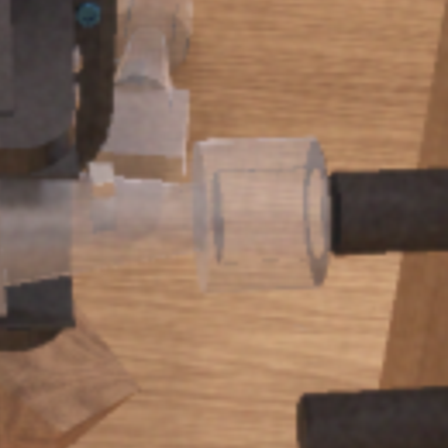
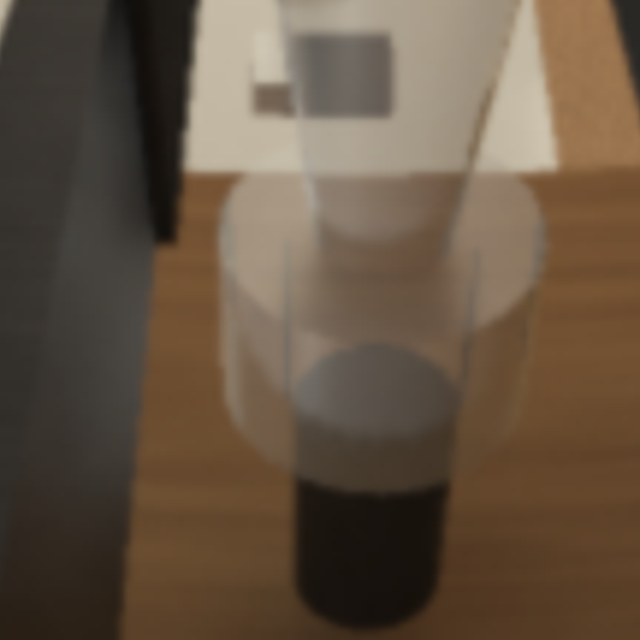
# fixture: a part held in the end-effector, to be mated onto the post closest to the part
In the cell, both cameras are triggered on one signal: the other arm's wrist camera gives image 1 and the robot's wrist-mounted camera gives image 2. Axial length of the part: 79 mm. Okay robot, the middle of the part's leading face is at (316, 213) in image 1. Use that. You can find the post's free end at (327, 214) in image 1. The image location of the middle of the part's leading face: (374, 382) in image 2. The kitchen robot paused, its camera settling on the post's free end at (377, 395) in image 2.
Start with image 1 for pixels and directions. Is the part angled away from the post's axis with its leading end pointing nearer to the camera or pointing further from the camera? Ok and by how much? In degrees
0 degrees
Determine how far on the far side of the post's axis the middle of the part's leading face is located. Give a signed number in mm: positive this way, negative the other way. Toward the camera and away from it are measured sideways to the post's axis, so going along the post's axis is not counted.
-0.2
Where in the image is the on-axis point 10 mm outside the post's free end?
(264, 216)
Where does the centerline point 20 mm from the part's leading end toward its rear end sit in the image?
(188, 218)
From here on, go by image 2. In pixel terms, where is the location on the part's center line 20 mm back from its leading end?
(384, 213)
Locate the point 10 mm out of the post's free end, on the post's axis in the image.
(381, 317)
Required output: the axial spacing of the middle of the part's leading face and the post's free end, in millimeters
1.8
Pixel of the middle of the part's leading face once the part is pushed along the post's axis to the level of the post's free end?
(373, 395)
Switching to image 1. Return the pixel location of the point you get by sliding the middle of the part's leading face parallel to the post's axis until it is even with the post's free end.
(327, 212)
